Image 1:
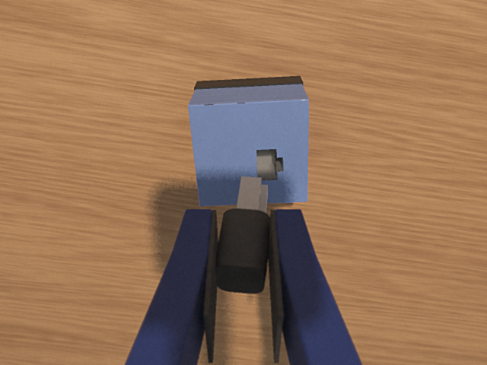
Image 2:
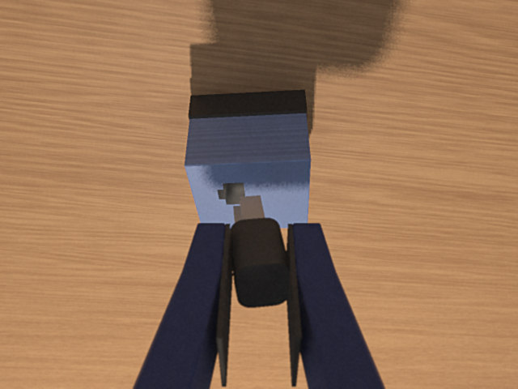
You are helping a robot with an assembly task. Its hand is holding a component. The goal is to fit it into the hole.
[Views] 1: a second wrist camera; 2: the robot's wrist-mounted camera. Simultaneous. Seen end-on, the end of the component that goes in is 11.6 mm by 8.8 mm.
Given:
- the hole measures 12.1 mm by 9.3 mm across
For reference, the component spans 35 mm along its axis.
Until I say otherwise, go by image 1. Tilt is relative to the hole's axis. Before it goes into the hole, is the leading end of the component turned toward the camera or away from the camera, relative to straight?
toward
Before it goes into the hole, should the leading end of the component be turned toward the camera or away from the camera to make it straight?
away
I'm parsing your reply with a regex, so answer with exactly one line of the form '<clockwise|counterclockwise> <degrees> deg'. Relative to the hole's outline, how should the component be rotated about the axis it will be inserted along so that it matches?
counterclockwise 3 deg
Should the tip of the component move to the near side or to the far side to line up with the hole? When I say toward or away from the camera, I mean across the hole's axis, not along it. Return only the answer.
Near side
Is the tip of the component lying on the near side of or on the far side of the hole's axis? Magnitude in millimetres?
Far side, 4 mm
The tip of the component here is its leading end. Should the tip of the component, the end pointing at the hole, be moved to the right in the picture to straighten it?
No
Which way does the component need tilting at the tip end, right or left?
Left
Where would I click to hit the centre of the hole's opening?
x=267, y=165
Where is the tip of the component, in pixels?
x=251, y=188
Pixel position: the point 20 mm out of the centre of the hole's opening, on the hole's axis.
x=269, y=191
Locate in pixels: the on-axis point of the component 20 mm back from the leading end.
x=245, y=236
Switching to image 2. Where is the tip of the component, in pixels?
x=250, y=210
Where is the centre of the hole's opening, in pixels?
x=234, y=194
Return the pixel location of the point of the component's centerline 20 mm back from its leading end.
x=257, y=249
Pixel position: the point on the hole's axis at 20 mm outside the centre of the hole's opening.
x=233, y=244
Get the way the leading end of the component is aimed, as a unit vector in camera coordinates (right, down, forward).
[-0.11, -0.53, 0.84]
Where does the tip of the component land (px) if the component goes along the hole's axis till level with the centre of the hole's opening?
x=250, y=186
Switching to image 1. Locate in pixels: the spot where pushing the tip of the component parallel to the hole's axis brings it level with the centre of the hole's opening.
x=251, y=175
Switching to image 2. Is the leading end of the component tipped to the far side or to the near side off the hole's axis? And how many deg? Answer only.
Far side, 21°
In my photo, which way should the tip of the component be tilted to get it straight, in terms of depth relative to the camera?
Toward the camera
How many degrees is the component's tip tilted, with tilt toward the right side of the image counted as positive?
-5°
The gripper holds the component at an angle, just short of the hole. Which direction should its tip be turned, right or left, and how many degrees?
Right, 5 degrees
